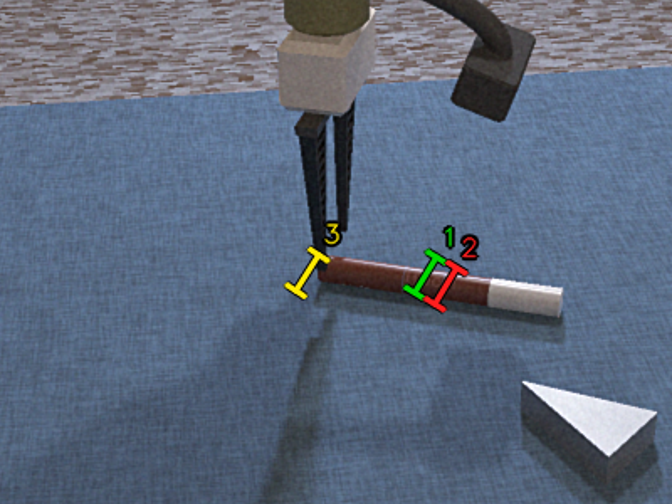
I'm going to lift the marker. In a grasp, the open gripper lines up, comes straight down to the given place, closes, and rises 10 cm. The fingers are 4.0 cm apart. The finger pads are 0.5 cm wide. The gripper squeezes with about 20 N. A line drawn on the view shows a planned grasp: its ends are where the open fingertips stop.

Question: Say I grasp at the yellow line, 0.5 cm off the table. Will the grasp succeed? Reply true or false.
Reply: false
